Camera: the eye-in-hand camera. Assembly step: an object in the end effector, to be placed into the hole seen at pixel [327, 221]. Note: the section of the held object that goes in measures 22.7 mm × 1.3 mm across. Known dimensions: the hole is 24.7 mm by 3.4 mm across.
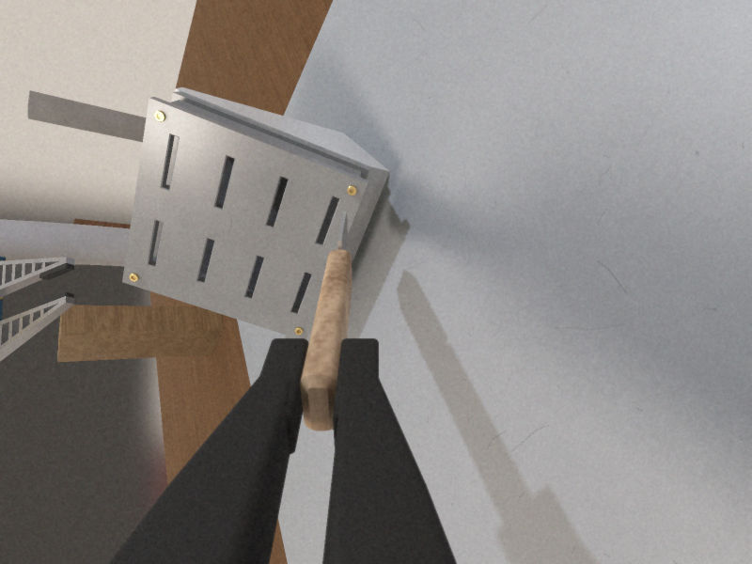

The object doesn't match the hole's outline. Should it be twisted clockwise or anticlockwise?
clockwise
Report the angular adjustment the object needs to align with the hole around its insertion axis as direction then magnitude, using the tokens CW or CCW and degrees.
CW 22
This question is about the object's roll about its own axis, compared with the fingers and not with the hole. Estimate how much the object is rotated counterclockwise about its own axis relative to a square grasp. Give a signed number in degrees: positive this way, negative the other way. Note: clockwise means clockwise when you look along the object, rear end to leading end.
0
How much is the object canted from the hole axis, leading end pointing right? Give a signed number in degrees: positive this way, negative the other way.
-1
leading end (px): (346, 229)
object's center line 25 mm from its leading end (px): (343, 252)
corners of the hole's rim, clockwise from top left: (332, 196), (339, 199), (322, 245), (315, 243)
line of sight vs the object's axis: 22°
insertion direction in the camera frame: [0.01, -0.47, 0.88]
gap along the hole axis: 10 mm
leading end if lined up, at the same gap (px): (325, 229)
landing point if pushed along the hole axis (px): (348, 222)
